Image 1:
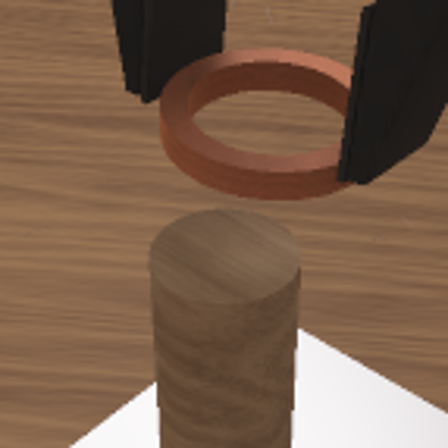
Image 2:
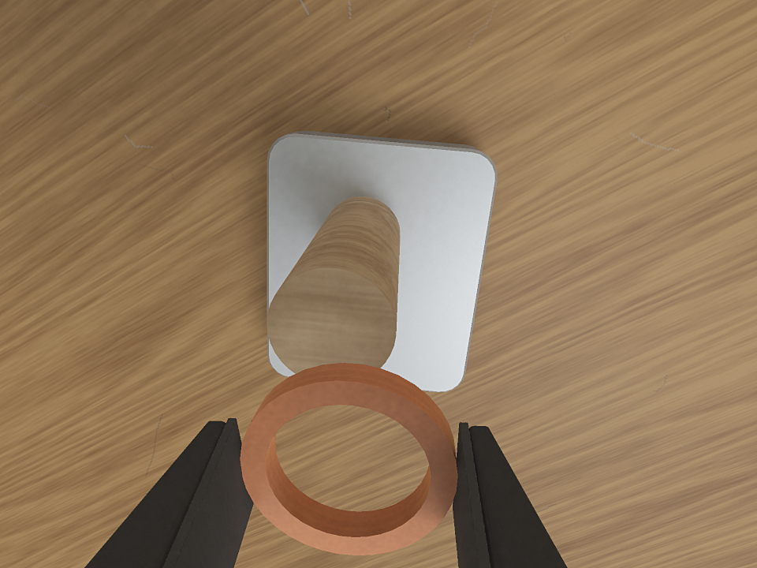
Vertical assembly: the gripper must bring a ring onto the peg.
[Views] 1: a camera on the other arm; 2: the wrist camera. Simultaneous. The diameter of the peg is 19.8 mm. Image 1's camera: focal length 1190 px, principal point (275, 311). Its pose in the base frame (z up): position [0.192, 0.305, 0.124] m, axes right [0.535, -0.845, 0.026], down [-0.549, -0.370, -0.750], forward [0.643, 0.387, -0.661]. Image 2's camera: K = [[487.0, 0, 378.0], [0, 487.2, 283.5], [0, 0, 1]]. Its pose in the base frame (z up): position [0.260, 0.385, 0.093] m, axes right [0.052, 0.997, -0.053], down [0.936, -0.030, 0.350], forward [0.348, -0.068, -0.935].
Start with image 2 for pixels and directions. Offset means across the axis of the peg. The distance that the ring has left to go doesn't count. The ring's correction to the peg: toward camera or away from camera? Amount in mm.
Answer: Toward camera, 14.1 mm.
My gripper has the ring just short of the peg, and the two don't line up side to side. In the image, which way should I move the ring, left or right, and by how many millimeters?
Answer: Left, 7.0 mm
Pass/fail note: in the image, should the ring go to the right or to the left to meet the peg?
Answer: To the left
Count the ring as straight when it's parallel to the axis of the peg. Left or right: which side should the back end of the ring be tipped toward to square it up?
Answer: Right
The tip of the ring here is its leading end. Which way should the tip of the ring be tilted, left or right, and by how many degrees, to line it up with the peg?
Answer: Left, 2 degrees
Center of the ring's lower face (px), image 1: (271, 135)
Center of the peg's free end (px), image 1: (225, 254)
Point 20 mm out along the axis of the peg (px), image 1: (224, 122)
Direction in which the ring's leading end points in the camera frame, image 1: [-0.06, 0.74, 0.67]
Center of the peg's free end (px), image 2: (331, 329)
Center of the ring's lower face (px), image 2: (351, 451)
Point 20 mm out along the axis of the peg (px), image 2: (305, 407)
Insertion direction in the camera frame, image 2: [0.05, -0.35, 0.94]
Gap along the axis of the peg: 8.8 mm
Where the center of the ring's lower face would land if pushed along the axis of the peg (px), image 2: (357, 415)
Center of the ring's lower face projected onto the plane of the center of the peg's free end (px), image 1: (270, 189)
